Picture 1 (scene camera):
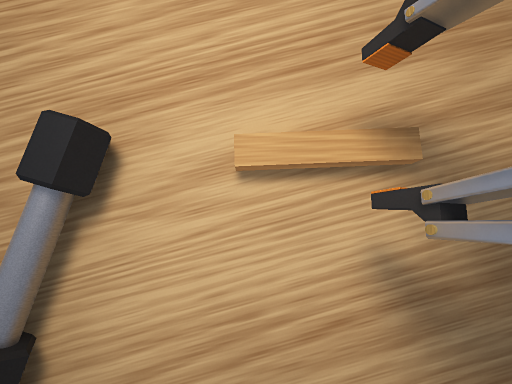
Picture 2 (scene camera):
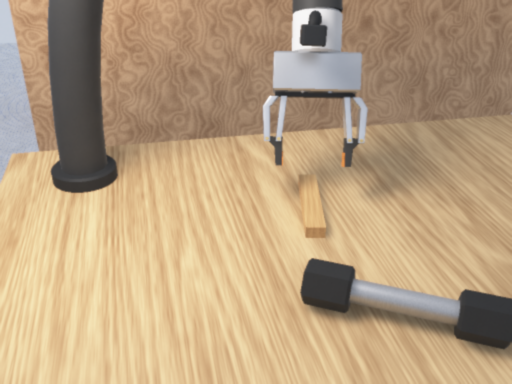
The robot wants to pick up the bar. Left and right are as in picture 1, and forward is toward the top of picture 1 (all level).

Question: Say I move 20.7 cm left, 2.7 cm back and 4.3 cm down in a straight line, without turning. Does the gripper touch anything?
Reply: Yes.
